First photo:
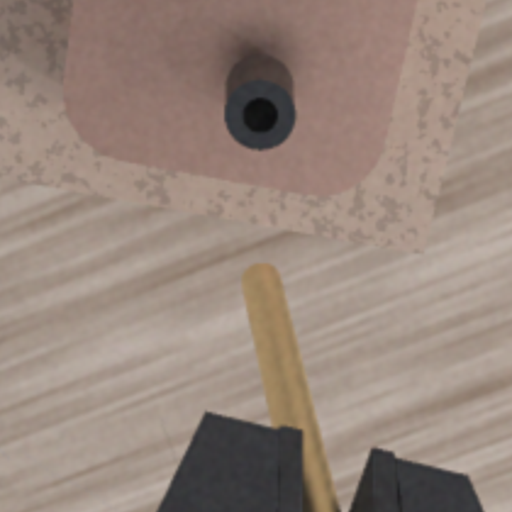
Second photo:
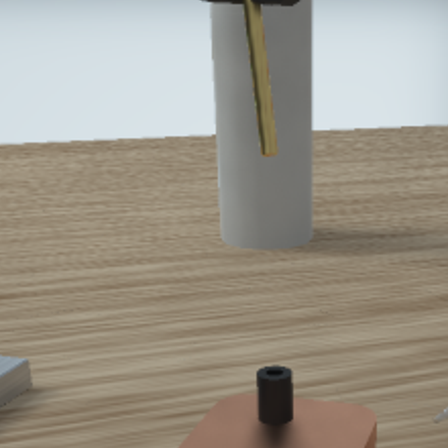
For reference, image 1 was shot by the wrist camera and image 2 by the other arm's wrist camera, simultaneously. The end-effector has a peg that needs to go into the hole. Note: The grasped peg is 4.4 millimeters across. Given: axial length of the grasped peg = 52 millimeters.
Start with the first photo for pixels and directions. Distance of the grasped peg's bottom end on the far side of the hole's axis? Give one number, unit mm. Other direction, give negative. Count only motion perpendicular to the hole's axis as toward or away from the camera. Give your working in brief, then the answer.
The first photo: tip at [260, 278], hole at [260, 115]
The second photo: tip at [270, 156], hole at [274, 372]
Let g be the gap along the axis, d the offset away from the first photo's camera, and s the offset to the right in the first photo
s ≈ -0.2 mm
In the first photo it looks 16.9 mm out along the axis: 0.27 g + 0.96 d = 16.9
In the second photo it looks 55.1 mm out along the axis: 0.92 g + 0.38 d + 0.04 s = 55.1
Solving: g = 59.5 mm, d = 0.9 mm
Answer: 0.9
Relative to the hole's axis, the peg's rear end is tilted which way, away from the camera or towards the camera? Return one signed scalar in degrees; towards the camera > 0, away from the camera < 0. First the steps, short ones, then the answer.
If it were straight, the peg would be seen about 22° from end-on
It's seen about 31° from end-on
Its rear end leans 31 - 22 = 9° away from the camera, so its tip points towards the camera
Answer: -9
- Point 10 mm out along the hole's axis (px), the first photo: [260, 136]
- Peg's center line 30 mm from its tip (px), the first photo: [298, 441]
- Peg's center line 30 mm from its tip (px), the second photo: [254, 30]
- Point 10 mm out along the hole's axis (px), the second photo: [273, 339]
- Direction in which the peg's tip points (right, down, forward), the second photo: [0.10, 0.96, 0.28]
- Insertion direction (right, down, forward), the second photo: [-0.01, 0.91, 0.42]
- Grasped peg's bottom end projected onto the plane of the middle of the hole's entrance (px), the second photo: [275, 371]
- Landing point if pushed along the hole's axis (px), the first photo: [259, 119]
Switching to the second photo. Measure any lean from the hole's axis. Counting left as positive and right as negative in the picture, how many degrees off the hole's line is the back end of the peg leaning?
6°
